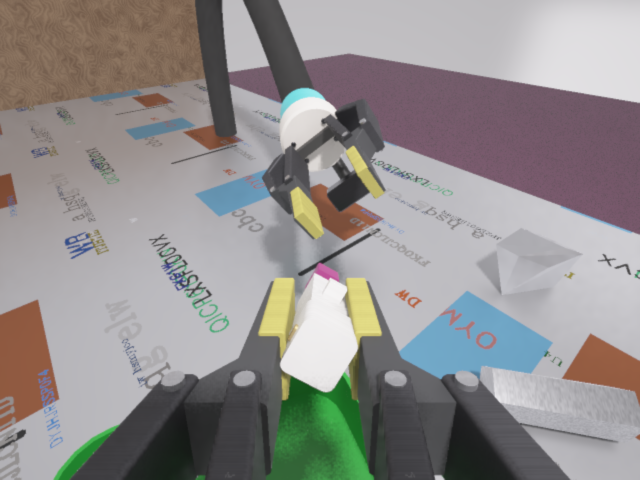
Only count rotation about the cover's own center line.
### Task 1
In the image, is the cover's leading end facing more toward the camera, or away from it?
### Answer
away
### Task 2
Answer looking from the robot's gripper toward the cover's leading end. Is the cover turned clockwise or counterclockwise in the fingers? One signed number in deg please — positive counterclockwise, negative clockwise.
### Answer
-29.0
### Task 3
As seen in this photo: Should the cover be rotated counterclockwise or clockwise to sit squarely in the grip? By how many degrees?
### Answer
counterclockwise, 29.0 deg
